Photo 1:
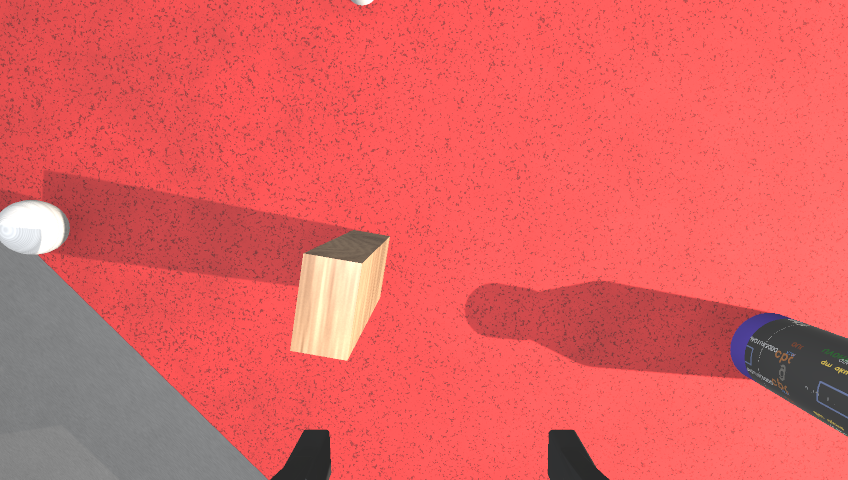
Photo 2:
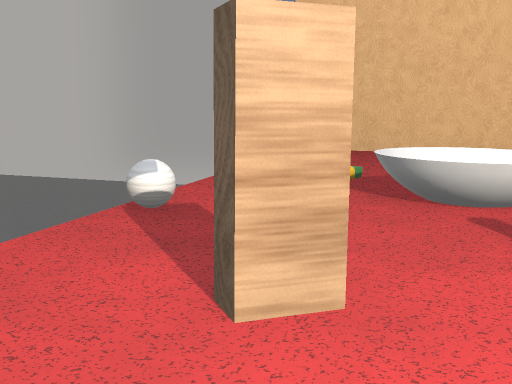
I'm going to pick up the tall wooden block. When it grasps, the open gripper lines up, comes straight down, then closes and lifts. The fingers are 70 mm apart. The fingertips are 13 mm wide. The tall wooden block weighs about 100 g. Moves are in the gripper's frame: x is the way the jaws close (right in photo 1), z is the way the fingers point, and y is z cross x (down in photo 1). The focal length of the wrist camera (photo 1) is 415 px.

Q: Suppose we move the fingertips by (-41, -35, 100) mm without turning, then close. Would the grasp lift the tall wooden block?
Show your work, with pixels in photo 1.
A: Open fingertips: (299, 281) and (425, 280)
Their height above the table: 89 mm
Way in: clear.
The fingers overlap it by 33 mm from their tips.
Width at the pads: 34 mm
Once gripped, the pads press on it head-on.
Weight: about 100 g
Center of mass: (351, 280), 6 mm horizontally from the middle of where it's gripped
The pads can hold that.
Answer: Yes

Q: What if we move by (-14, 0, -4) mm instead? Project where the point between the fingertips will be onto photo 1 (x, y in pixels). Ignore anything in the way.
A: (393, 460)

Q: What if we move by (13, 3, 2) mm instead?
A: (479, 458)

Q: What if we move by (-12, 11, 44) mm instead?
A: (409, 412)
